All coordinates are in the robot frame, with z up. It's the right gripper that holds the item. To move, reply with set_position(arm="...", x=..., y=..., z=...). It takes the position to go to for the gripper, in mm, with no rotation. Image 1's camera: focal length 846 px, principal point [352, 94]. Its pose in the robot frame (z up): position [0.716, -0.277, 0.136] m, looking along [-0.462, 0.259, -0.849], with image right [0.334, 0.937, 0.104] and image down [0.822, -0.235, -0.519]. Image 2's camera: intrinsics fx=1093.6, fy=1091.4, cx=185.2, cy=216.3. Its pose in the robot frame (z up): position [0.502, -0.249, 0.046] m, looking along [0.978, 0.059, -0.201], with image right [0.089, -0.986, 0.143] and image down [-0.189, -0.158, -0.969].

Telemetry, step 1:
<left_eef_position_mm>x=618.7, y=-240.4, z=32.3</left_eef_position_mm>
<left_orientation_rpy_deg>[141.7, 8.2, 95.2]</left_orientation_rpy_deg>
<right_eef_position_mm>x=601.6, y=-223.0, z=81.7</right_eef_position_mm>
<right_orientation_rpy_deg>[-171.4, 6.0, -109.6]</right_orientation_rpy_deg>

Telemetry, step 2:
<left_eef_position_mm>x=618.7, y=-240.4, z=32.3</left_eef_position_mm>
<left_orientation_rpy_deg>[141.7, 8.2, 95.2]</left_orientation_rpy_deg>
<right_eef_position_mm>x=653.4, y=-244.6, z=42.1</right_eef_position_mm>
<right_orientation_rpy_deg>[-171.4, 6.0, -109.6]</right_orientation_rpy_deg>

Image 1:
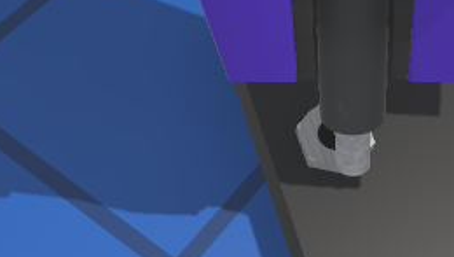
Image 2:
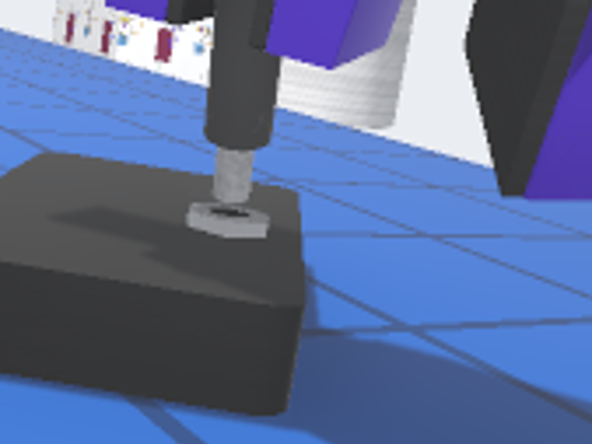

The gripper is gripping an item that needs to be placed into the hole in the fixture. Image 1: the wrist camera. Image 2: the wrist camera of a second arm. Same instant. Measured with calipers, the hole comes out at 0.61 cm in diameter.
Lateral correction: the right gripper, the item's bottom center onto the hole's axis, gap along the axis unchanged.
set_position(arm="right", x=646.4, y=-244.9, z=42.1)
